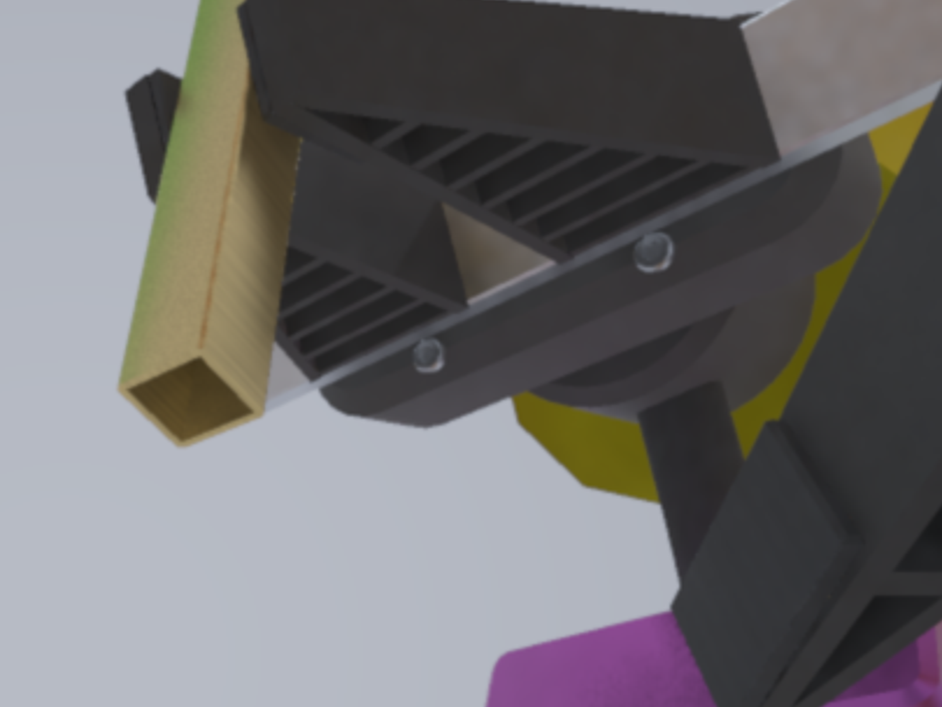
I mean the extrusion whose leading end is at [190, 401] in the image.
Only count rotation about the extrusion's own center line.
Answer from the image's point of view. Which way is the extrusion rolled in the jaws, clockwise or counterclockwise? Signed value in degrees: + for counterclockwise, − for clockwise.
-4

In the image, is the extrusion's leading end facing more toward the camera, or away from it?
toward
